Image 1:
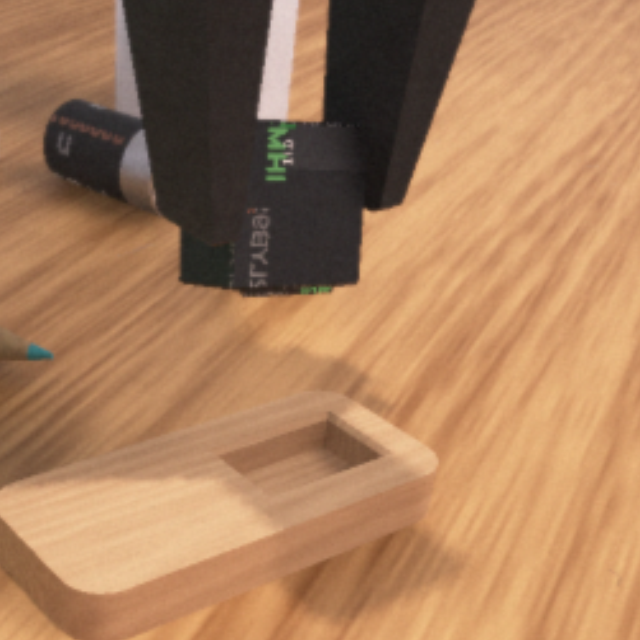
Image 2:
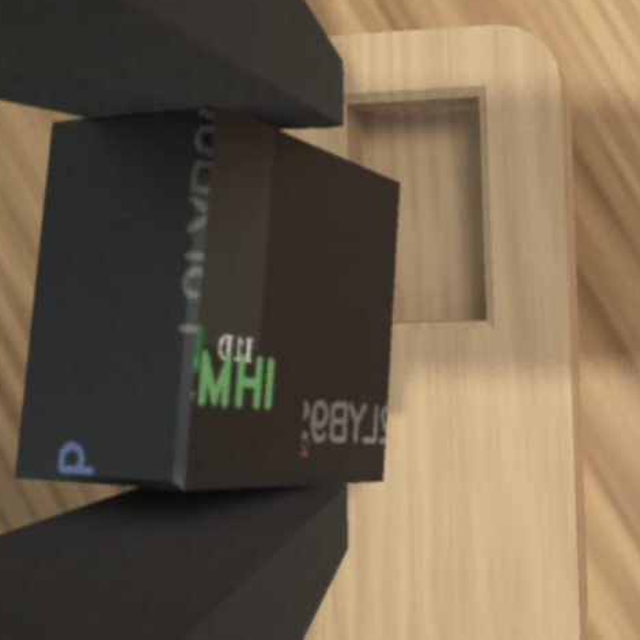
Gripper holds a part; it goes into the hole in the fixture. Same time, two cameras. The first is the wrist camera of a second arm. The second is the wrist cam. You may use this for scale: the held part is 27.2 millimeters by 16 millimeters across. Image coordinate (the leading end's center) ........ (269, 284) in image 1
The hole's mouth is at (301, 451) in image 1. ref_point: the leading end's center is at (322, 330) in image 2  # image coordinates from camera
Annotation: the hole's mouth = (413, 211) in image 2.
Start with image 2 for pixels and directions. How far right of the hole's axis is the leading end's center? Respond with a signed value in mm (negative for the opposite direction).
1

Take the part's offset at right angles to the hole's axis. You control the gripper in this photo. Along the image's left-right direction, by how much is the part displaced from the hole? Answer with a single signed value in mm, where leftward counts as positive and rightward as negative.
-1 mm

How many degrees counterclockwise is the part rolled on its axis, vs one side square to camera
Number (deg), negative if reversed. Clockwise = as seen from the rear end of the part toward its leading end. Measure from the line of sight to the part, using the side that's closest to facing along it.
9

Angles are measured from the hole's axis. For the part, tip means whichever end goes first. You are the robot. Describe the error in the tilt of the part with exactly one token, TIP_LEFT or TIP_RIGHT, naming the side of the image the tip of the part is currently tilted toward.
TIP_RIGHT

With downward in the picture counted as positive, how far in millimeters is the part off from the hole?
+13 mm

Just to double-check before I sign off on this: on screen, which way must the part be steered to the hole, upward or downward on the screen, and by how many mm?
Upward, 13 mm

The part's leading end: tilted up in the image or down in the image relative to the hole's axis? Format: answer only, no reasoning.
Down

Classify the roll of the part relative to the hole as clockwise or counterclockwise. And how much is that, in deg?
2° clockwise
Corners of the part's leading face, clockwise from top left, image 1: (183, 283), (299, 279), (353, 285), (233, 290)
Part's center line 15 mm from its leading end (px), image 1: (273, 195)
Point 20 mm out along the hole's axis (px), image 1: (312, 361)
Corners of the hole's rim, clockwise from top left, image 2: (343, 103), (477, 95), (485, 321), (351, 325)
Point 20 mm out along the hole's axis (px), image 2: (368, 202)
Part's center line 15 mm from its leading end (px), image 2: (215, 311)
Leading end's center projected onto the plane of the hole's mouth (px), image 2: (420, 312)
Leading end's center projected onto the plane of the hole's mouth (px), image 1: (251, 470)

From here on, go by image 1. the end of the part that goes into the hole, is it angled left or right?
right
